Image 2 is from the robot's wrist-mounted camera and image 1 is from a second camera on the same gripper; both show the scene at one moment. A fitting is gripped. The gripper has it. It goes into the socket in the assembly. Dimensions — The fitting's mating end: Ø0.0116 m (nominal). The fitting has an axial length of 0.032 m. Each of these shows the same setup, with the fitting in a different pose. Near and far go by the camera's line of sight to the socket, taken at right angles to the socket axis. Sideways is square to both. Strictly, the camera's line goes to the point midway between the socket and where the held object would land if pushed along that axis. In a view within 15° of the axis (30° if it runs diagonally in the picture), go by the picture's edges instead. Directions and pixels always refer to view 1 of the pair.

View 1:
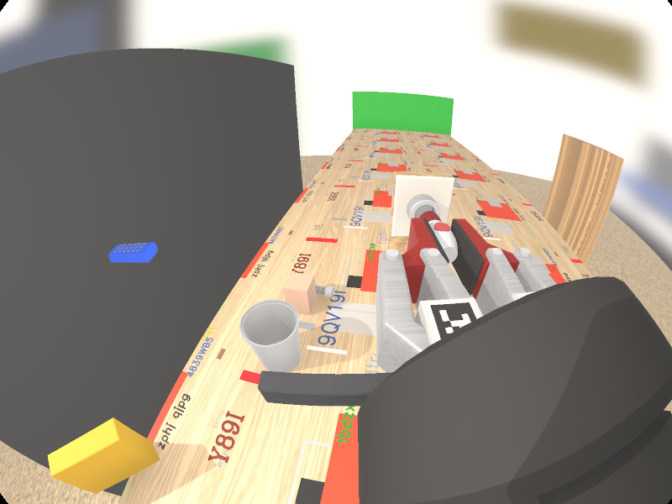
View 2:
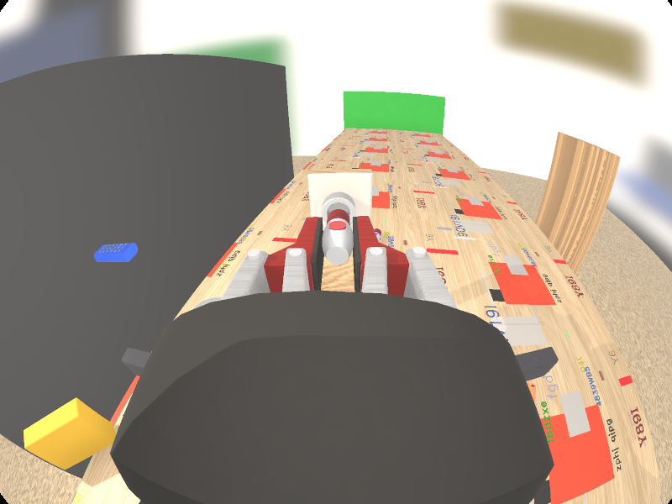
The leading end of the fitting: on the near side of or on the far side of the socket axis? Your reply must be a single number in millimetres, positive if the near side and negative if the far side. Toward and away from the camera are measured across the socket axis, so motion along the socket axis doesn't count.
0
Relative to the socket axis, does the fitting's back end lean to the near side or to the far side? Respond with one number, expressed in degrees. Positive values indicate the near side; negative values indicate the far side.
0

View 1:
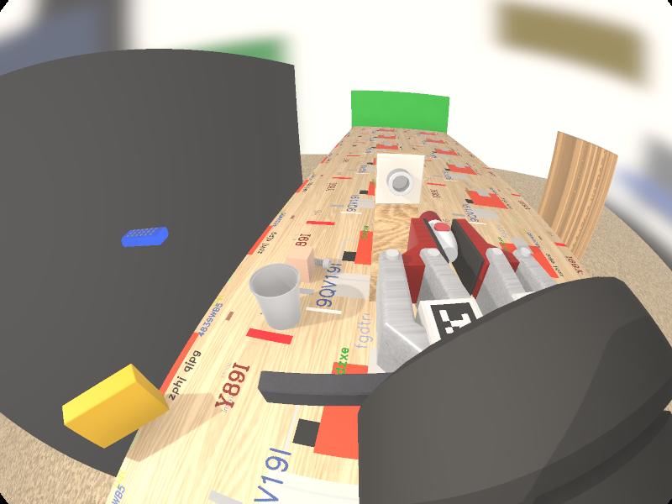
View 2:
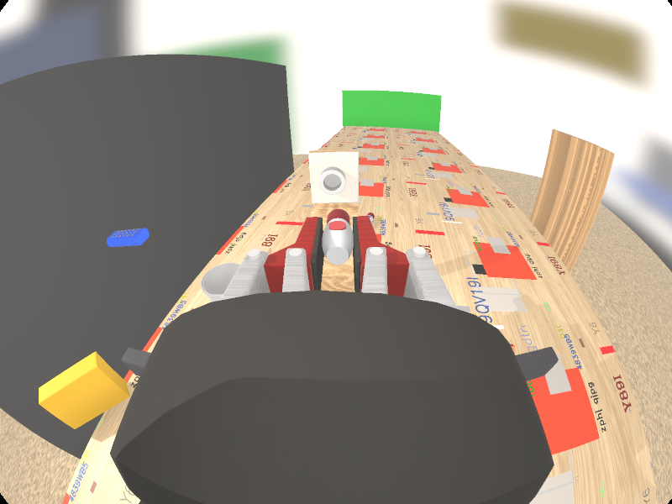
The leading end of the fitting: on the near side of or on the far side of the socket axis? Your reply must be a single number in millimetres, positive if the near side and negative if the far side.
-4
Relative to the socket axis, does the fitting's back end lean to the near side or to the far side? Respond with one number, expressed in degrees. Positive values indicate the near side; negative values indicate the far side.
0

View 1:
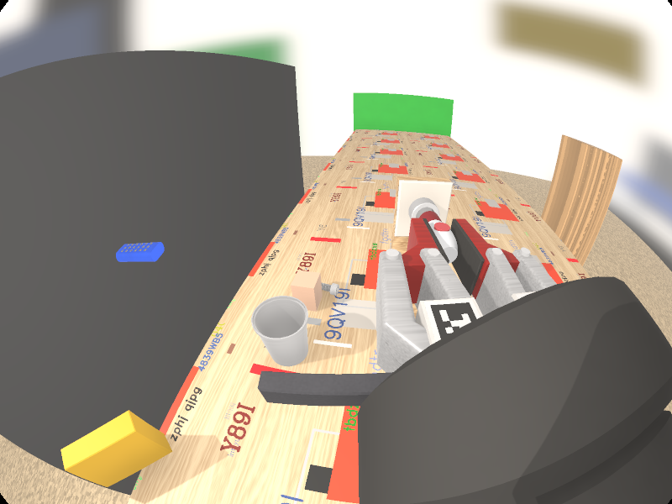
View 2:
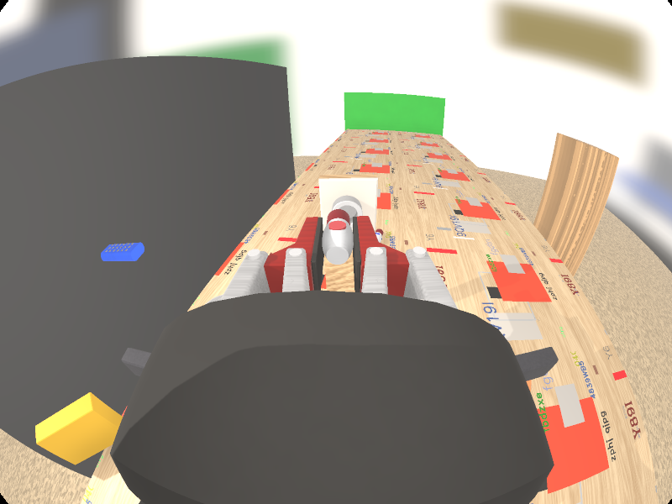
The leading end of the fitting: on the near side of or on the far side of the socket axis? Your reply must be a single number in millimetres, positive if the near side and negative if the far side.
+8
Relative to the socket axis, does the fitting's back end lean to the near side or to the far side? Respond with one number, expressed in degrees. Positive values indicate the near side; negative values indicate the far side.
0

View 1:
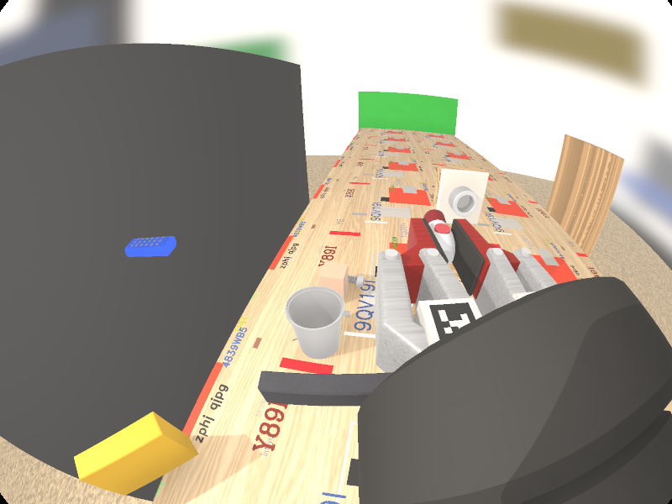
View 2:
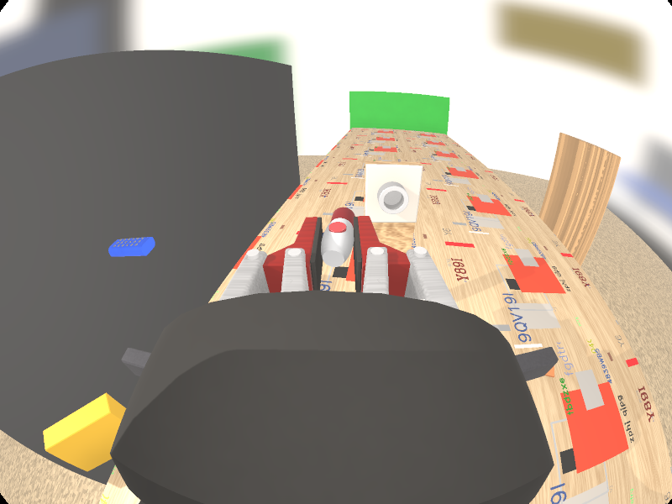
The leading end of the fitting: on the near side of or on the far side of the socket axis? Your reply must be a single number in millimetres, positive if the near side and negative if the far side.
+22

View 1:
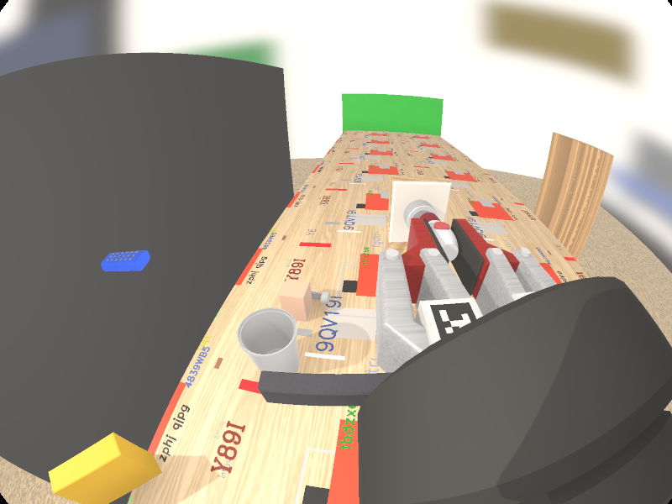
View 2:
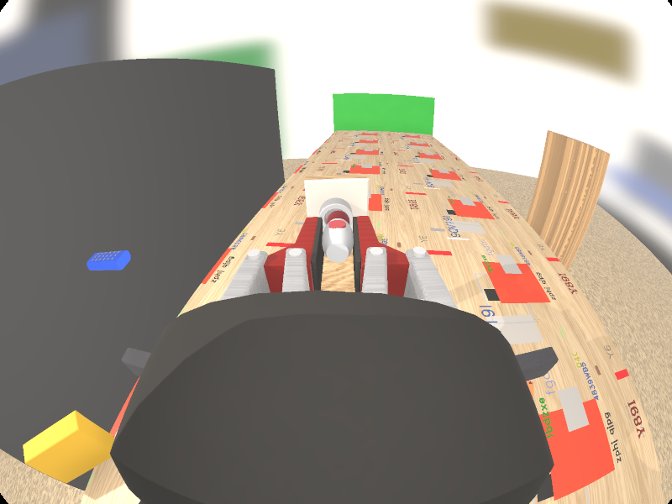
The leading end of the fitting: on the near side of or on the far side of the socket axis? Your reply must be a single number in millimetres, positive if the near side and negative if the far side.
+1
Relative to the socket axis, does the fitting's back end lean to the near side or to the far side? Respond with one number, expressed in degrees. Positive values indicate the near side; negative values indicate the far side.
+4
